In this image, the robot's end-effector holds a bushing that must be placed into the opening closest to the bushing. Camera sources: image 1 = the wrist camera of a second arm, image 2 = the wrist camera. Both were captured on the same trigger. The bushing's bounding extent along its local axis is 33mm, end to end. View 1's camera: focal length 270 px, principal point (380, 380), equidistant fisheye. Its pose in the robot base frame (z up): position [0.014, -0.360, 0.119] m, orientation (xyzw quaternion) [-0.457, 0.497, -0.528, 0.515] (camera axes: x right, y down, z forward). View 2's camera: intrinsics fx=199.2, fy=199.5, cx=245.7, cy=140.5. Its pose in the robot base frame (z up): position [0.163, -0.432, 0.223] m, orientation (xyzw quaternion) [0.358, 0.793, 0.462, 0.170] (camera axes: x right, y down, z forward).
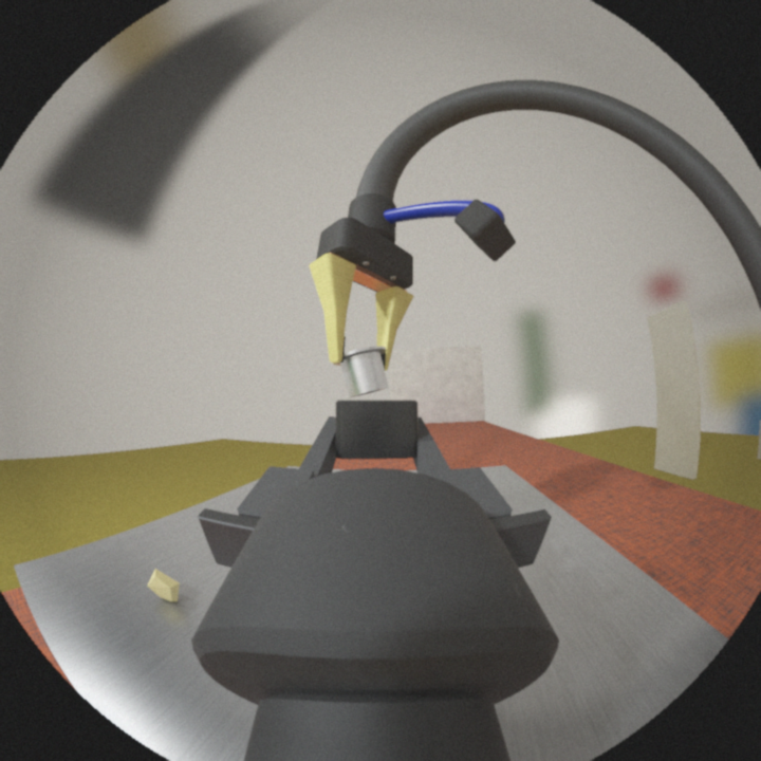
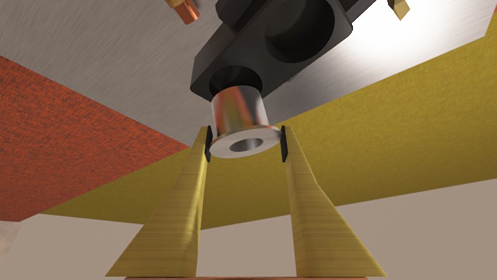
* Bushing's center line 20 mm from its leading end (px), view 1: (362, 369)
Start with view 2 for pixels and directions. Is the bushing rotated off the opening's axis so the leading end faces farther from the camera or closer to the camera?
Closer
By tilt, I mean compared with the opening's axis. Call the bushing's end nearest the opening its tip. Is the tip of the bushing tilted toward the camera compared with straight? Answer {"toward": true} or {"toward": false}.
{"toward": true}
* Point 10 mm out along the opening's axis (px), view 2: (236, 98)
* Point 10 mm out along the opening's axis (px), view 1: (373, 389)
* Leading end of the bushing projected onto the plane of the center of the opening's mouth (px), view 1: (368, 402)
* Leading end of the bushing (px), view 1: (368, 392)
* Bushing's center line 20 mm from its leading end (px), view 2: (242, 127)
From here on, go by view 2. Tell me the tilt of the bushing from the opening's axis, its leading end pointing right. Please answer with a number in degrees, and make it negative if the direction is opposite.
-10
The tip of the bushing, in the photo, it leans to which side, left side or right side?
left
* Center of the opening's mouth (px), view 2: (235, 88)
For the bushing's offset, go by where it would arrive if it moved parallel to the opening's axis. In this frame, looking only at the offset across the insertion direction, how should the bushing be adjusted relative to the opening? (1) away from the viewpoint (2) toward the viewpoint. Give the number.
2
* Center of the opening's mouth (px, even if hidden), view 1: (373, 402)
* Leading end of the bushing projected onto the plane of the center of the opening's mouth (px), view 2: (236, 93)
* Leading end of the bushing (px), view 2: (236, 101)
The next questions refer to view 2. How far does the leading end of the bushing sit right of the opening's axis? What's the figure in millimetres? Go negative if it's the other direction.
0.1
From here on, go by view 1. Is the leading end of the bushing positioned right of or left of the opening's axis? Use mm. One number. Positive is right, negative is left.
-3.5
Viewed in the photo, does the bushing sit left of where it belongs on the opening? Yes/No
Yes
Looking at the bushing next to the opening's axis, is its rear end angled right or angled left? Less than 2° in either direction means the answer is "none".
Left
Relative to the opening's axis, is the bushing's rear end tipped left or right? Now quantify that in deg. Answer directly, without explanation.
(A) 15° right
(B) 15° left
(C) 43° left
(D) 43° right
B
